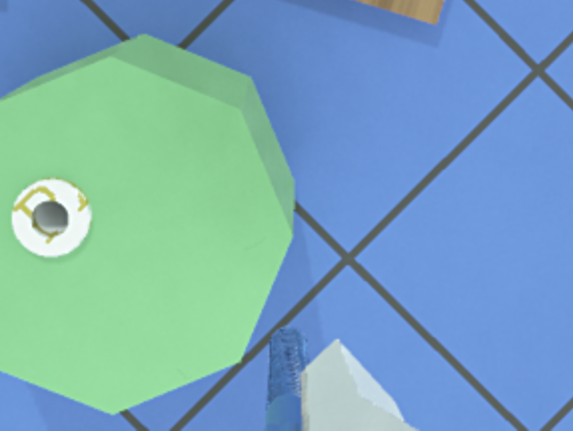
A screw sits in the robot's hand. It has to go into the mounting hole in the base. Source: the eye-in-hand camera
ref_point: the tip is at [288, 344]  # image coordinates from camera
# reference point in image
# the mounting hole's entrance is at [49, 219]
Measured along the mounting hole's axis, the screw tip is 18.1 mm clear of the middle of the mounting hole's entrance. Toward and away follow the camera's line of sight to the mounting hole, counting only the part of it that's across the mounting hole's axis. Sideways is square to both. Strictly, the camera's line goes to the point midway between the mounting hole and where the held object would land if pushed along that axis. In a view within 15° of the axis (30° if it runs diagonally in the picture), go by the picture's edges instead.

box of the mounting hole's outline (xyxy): [30, 200, 69, 238]
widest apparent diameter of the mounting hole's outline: 39 px
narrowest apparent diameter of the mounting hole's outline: 38 px
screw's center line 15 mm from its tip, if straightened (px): [286, 399]
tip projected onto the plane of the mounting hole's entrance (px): [290, 292]
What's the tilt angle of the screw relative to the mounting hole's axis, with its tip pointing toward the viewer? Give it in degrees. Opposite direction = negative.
-4
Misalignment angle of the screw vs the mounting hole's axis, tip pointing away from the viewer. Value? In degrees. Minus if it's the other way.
4
